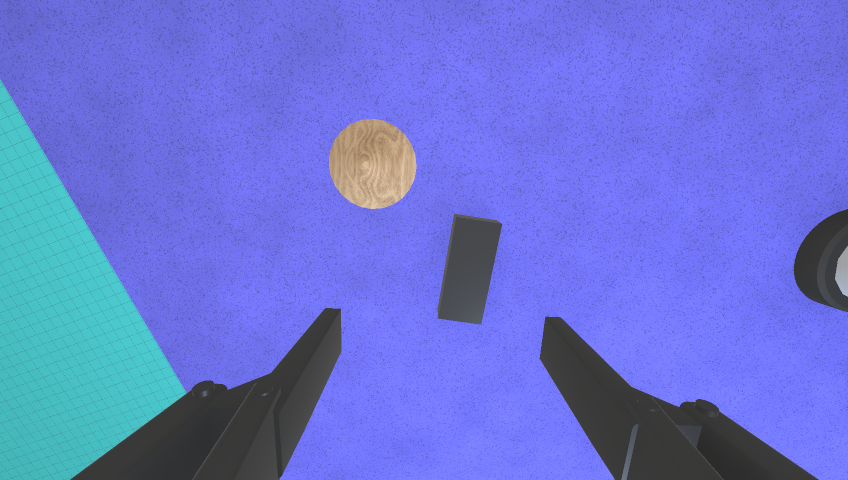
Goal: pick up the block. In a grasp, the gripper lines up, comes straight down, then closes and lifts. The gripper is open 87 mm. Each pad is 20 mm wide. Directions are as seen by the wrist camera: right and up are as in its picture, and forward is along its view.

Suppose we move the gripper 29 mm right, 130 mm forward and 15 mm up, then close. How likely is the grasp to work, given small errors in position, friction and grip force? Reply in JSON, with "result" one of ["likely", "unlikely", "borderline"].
{"result": "borderline"}
